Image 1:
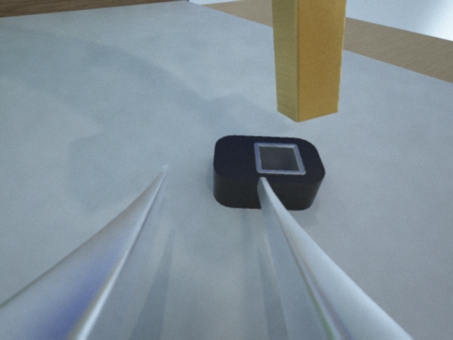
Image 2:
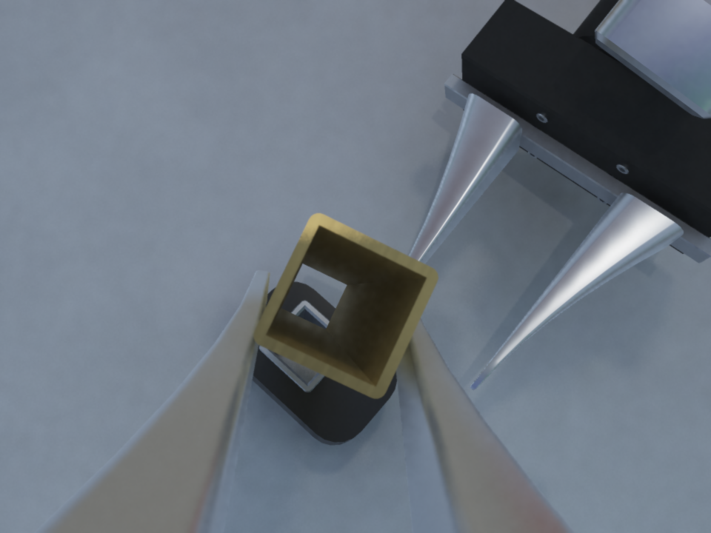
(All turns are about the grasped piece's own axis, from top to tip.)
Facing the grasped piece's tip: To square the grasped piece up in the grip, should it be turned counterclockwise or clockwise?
clockwise
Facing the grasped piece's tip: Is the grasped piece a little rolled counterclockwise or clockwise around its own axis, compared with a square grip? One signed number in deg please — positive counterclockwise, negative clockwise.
18
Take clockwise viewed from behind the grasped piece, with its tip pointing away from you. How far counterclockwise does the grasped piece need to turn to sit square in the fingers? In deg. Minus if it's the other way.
18
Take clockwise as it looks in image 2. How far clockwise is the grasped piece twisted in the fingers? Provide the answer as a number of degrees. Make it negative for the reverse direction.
18
